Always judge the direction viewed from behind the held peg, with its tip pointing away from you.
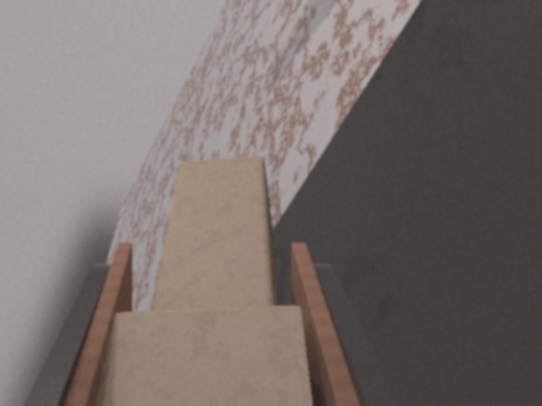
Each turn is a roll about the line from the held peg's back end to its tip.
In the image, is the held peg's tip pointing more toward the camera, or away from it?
away
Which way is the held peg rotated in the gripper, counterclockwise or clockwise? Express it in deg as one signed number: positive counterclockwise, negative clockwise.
+7
